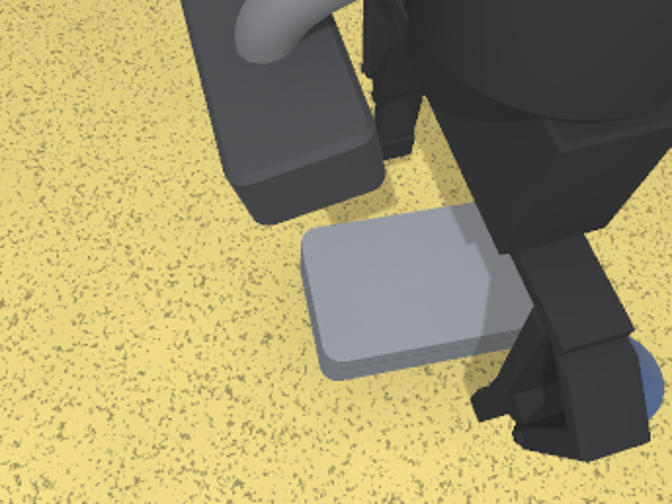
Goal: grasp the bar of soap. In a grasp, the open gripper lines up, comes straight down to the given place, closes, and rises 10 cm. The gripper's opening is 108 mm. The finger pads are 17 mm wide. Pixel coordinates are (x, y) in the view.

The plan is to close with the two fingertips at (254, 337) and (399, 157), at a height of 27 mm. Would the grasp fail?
Yes.
